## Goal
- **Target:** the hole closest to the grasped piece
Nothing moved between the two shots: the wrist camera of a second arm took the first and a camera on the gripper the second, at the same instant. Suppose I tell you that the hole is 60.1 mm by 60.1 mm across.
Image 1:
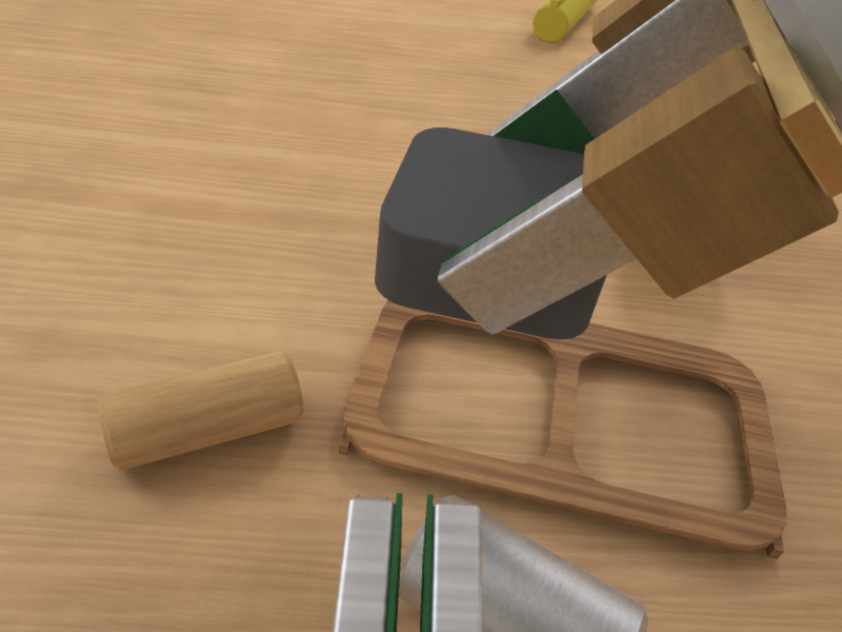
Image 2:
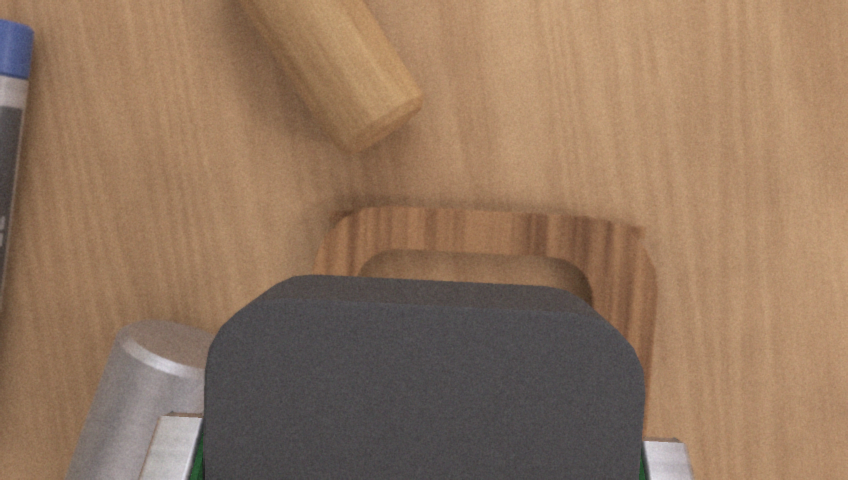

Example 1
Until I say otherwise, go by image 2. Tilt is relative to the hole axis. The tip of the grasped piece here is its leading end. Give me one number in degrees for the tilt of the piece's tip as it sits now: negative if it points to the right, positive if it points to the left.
+2°
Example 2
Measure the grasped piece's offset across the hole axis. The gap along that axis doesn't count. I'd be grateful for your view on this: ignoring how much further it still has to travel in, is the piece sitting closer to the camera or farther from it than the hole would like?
closer
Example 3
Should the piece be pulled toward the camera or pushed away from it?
pushed
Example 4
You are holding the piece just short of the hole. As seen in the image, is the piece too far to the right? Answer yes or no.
No
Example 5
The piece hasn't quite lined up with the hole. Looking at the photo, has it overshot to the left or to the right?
It has overshot to the left.
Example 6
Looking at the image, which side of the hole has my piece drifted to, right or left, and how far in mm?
Left, 9 mm
